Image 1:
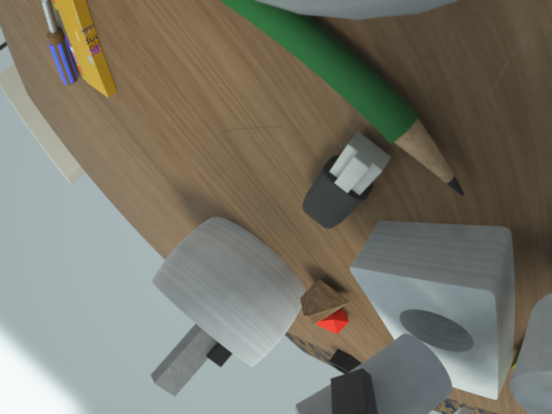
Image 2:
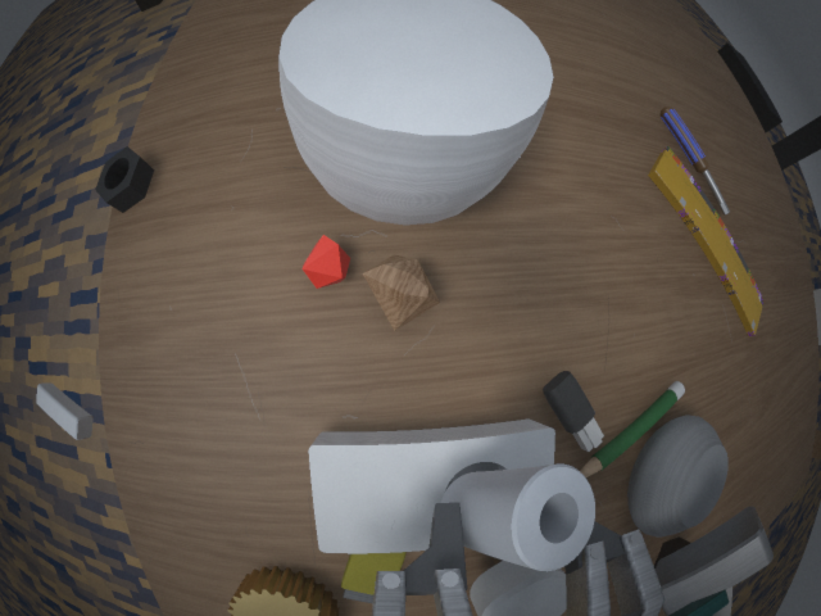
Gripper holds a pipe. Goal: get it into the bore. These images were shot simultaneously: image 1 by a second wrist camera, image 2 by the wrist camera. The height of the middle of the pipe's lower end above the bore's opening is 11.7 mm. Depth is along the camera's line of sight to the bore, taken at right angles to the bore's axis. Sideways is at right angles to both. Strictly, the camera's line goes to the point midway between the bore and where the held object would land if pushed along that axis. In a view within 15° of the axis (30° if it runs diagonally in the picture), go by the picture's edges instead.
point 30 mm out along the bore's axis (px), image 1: [395, 406]
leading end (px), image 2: [476, 509]

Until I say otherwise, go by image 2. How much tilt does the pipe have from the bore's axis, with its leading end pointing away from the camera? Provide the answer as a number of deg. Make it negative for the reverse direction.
10.5

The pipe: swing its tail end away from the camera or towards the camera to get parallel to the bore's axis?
away
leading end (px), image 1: [424, 365]
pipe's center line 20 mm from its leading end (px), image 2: [506, 513]
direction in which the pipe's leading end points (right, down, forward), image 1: [0.87, -0.45, 0.21]
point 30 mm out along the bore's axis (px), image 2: [506, 529]
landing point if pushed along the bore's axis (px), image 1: [438, 338]
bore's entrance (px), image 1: [435, 332]
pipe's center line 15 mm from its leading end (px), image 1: [391, 391]
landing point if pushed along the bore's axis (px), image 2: [468, 497]

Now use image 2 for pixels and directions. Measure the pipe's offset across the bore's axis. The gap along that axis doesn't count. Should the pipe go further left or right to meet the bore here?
right
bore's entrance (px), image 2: [480, 495]

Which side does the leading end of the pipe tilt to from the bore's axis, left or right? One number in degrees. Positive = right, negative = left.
-21.2

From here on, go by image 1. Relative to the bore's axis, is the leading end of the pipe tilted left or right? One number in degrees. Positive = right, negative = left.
23.0
